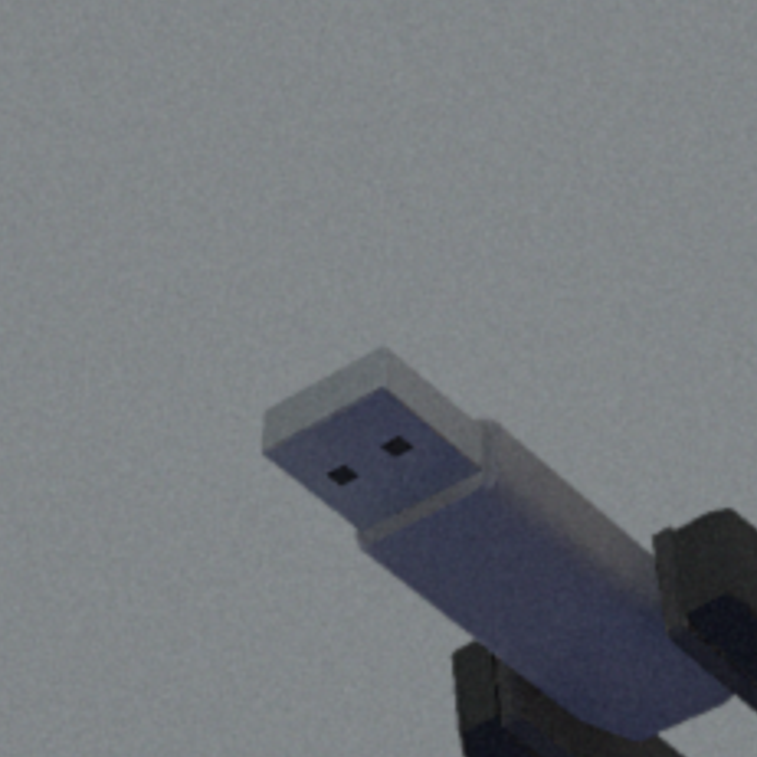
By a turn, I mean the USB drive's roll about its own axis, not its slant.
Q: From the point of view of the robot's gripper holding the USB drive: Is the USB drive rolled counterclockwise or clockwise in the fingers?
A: counterclockwise
